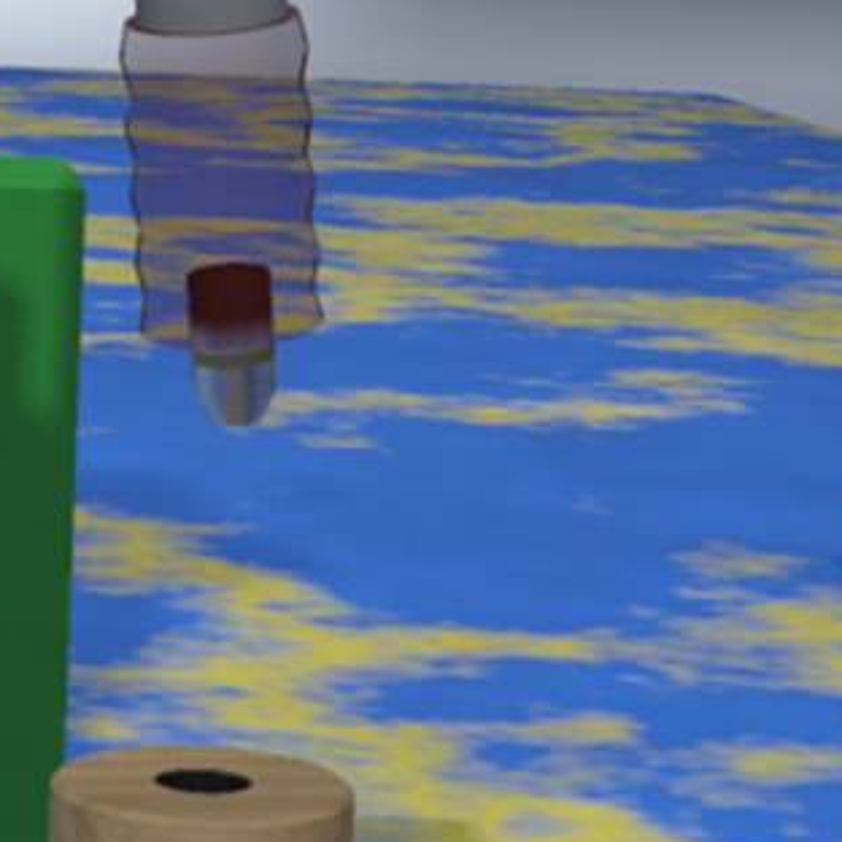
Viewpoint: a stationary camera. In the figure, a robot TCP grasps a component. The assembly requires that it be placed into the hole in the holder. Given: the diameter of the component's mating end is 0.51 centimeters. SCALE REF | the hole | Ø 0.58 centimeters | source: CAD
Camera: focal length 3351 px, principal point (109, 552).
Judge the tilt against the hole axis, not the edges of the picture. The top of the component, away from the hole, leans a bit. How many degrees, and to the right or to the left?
6° to the left
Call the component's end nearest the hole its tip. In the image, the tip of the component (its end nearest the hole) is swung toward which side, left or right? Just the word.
right
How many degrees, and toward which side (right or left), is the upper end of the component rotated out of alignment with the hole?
6° to the left
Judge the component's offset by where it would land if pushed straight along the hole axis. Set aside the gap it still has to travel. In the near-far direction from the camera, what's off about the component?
It's too near the camera.
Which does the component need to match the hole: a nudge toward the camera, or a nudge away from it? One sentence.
It needs a nudge away from the camera.
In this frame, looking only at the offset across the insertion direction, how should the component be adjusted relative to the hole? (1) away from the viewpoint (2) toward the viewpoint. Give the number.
1
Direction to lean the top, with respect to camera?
Away from the camera.
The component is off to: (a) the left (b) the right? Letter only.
b
